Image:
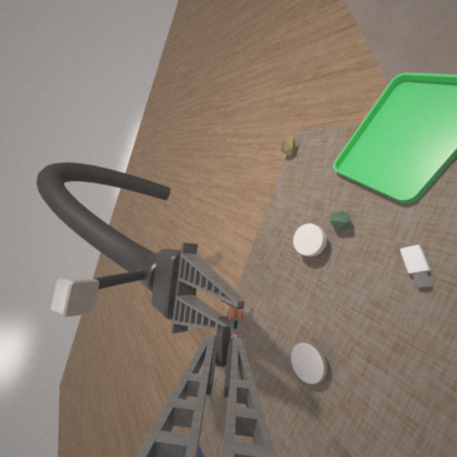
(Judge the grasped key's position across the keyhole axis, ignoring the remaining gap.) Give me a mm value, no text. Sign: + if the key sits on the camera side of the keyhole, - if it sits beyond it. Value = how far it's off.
1.5
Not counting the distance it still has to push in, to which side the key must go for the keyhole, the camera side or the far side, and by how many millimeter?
To the far side, 1.5 mm.
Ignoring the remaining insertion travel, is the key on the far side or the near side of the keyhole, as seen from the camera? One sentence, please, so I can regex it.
It is on the near side.
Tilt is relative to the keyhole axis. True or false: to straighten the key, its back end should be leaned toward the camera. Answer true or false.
false
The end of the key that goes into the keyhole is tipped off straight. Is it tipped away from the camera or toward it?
away
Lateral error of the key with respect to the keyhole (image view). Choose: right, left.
Right
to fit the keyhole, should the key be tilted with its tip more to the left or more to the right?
left
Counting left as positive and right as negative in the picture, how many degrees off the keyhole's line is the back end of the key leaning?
12.7°
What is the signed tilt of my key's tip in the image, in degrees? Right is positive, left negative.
12.7°
